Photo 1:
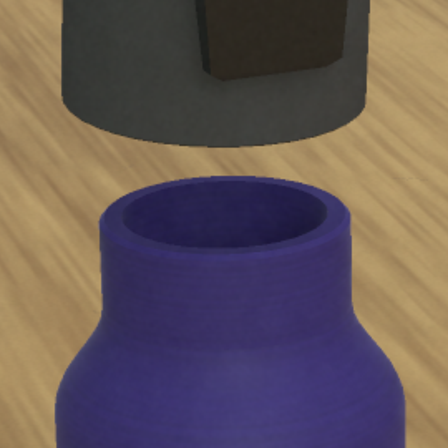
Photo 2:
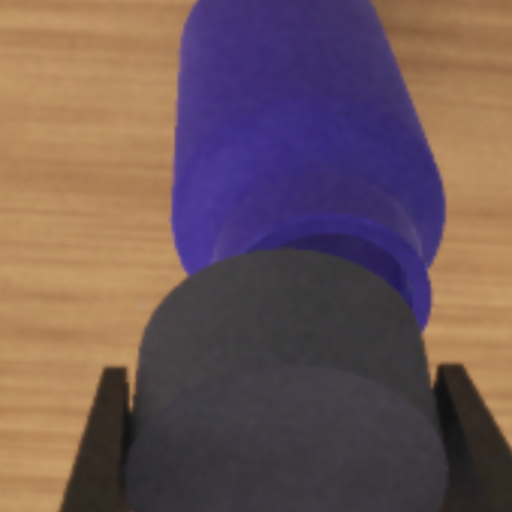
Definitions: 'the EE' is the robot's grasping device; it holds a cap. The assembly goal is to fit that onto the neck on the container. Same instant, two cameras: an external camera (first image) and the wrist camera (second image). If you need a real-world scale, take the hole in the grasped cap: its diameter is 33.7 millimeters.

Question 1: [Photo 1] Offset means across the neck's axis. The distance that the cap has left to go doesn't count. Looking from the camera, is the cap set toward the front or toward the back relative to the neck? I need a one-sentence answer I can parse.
It is set toward the front.

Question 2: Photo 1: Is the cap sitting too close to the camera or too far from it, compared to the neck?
Too close

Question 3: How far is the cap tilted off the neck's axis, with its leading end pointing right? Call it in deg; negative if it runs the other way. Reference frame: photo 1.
-3

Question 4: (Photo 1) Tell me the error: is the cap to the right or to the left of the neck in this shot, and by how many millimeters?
To the left, 1.0 millimeters

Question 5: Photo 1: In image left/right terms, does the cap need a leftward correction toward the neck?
No

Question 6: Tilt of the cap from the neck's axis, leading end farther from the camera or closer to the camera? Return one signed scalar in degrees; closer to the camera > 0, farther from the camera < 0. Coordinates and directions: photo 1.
-1
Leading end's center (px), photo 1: (213, 98)
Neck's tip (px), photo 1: (224, 213)
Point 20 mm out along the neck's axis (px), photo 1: (220, 63)
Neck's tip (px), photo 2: (323, 310)
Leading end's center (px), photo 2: (282, 366)
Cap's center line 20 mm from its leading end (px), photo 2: (286, 476)
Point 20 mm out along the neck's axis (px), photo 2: (337, 398)
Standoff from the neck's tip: 17.9 mm
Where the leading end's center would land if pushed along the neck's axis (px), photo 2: (274, 290)
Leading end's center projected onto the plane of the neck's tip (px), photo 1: (216, 234)

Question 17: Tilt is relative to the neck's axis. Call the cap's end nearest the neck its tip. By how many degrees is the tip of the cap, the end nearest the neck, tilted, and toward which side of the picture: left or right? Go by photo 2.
2° to the right

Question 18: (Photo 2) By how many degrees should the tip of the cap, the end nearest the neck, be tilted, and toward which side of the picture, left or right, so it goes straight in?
2° to the left
